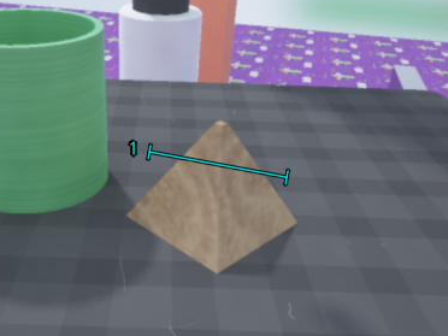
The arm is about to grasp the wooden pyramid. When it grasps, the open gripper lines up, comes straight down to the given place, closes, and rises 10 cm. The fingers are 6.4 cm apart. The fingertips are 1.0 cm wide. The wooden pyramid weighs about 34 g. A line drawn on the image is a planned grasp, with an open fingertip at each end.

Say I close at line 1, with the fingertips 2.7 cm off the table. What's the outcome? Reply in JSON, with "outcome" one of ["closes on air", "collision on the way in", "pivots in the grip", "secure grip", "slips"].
{"outcome": "slips"}
